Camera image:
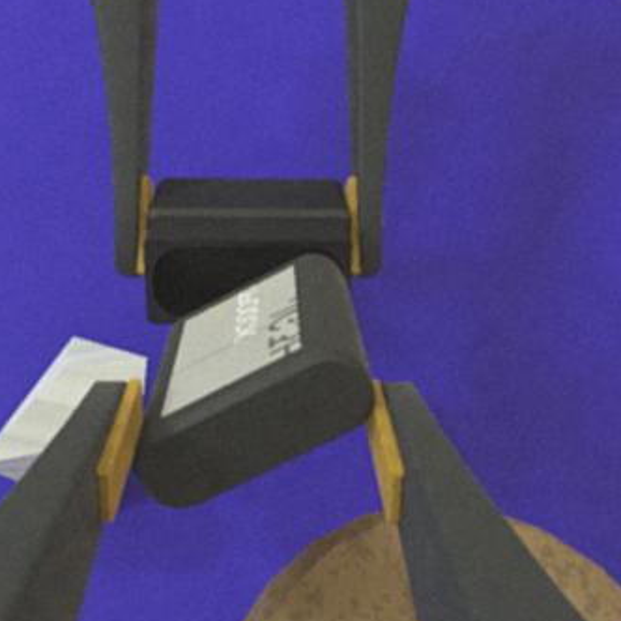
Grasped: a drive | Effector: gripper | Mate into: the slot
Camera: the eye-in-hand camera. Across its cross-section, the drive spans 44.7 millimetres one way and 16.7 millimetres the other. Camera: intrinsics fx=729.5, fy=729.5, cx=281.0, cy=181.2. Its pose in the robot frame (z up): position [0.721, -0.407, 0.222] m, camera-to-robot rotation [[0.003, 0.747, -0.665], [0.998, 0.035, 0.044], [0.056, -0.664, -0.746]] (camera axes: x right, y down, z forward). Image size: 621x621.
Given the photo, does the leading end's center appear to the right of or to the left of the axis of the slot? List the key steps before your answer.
Leading end at (257, 314), slot at (248, 283)
Gap along the axis ≈ 14.5 mm
Pushed straight in, it lands at (257, 283)
Its miss has a component of 9.3 px to the right
Scale that way ≈ 3.92 px/mm
Offset = 9.3 / 3.92 = 2.4 mm
Answer: right
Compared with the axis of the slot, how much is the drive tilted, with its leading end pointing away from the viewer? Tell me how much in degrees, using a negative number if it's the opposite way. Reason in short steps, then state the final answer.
If it were straight, the drive would be seen about 32° from end-on
It's seen about 25° from end-on
Its back end leans 32 - 25 = 7° toward the viewer, so its leading end points away from the viewer
Answer: 7
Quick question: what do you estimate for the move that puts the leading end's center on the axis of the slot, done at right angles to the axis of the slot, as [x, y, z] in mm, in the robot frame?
[0.0, -2.4, 0.1]
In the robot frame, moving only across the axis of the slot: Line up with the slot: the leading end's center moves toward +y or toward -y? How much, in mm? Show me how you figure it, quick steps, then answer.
Move to the right ≈ -2.4 mm, along [-0.01, 1.00, 0.02]
Move away from the viewer ≈ -0.1 mm, along [0.45, 0.02, -0.89]
y: -2.4 × 1.0 + -0.1 × 0.02 = -2.4 mm
Answer: -y, 2.4 mm
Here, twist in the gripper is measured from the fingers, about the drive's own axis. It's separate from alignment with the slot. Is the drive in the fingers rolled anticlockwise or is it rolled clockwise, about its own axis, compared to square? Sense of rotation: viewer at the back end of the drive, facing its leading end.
anticlockwise
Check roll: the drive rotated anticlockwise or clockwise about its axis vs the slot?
anticlockwise
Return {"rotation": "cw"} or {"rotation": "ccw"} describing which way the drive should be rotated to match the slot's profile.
{"rotation": "cw"}
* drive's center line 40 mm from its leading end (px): (253, 406)
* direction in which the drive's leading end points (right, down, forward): [-0.01, -0.25, 0.97]
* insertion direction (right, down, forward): [-0.03, -0.37, 0.93]
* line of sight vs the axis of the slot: 30°
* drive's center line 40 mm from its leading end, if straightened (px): (256, 430)
